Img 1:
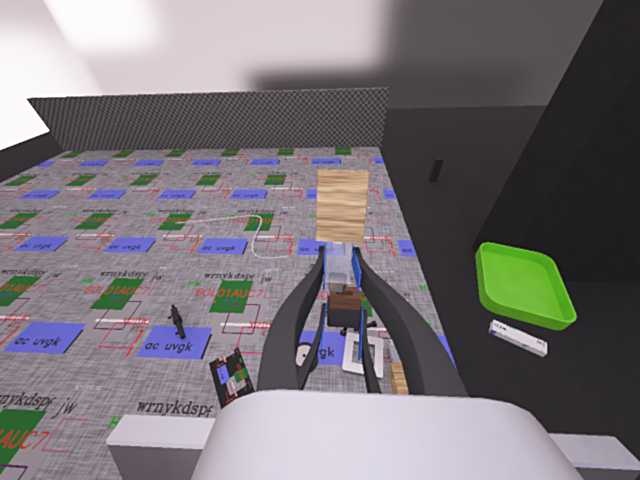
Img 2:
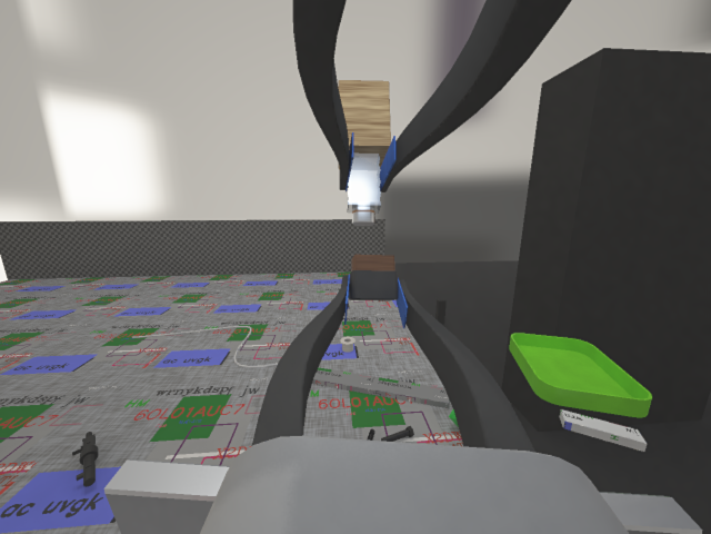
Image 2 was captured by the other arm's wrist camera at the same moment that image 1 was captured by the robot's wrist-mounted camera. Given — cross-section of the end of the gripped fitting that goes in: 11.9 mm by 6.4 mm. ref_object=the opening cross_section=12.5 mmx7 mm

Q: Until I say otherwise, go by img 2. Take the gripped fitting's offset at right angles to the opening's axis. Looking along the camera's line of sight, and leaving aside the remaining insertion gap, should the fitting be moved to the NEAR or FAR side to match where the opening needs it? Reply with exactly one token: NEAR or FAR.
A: FAR
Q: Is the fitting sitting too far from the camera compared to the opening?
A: No
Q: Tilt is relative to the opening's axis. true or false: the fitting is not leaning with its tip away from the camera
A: true
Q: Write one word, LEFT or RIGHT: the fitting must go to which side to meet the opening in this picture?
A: RIGHT
